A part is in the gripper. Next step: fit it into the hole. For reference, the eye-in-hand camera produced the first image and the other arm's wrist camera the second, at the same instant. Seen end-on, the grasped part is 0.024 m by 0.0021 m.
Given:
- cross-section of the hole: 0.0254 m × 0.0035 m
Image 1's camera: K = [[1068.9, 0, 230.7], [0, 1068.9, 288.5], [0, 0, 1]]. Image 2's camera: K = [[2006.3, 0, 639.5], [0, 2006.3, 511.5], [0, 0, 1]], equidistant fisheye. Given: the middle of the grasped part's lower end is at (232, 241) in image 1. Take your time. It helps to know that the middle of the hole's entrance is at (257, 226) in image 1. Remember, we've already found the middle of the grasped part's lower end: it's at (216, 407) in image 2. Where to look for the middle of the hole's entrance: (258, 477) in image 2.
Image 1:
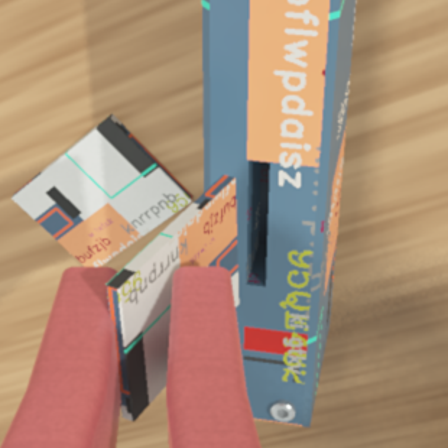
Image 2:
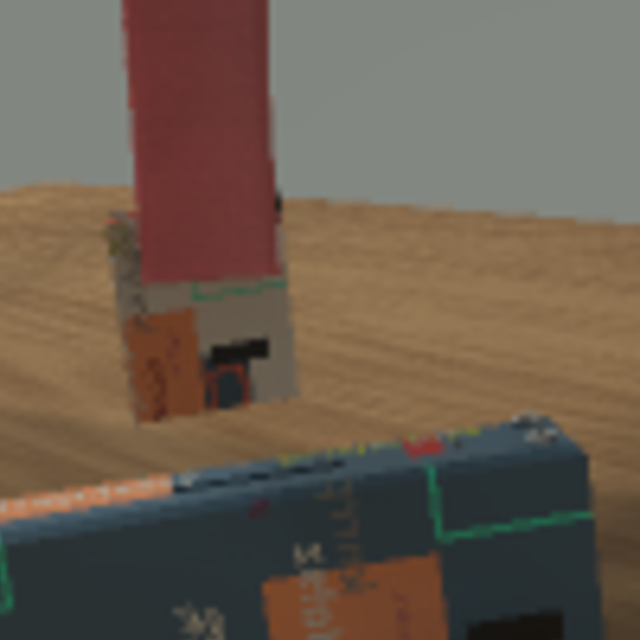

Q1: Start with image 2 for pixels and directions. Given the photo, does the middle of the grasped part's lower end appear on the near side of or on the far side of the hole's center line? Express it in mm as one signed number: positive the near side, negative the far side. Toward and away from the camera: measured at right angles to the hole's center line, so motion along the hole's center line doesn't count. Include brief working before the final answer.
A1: Image 2: leading end at (216, 407), hole at (258, 477)
Image 1: leading end at (232, 241), hole at (257, 226)
Let g be the gap along the axis, d the offset away from image 2's camera, and s the offset to the right in image 2
s ≈ -4.5 mm
In image 2 it looks 10.7 mm out along the axis: 0.97 g + 0.25 d = 10.7
In image 1 it looks -3.2 mm across the axis (right is positive): 0.98 d + 0.19 s = -3.2
Solving: g = 11.6 mm, d = -2.4 mm
So: +2.4
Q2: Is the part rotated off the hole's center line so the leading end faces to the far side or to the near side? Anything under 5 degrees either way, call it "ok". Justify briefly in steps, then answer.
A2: If it were straight, the part would be seen about 78° from end-on
It's seen about 60° from end-on
Its rear end leans 78 - 60 = 18° to the near side, so its leading end points to the far side
So: far side
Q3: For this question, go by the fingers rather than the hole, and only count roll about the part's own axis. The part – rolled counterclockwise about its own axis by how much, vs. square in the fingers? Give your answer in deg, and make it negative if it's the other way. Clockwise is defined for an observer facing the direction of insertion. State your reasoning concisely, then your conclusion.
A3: Across its leading end, its midline runs from (134, 422) to (298, 393)
Square in the fingers, that would run from (134, 420) to (299, 394)
So it's rolled about 2° counterclockwise
So: +2
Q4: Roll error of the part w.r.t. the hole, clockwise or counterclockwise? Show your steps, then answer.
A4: Across its leading end, its midline runs from (134, 422) to (298, 393)
Matched to the hole, that would run from (134, 420) to (299, 395)
So it's rolled about 2° counterclockwise
So: counterclockwise
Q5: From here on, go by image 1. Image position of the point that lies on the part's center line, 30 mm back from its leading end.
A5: (128, 348)
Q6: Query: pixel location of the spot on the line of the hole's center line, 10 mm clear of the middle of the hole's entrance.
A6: (247, 260)
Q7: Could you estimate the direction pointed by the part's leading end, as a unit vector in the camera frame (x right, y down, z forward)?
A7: [0.48, -0.53, 0.70]
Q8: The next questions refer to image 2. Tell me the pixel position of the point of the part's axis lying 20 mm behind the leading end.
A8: (201, 283)
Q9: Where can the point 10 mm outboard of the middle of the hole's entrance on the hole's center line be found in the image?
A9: (248, 410)
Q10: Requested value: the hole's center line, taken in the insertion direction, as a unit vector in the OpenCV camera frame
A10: [0.08, 0.95, 0.29]
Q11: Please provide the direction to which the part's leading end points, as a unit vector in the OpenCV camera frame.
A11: [0.00, 0.83, 0.56]
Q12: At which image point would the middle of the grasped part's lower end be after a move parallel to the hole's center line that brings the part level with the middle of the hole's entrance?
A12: (228, 485)
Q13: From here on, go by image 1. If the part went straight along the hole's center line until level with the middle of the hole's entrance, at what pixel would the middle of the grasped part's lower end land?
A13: (245, 201)
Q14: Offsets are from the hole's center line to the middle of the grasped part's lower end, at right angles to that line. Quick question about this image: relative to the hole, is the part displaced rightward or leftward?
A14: It's displaced leftward.
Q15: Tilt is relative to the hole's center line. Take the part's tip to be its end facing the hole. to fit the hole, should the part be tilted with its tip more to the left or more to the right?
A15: left
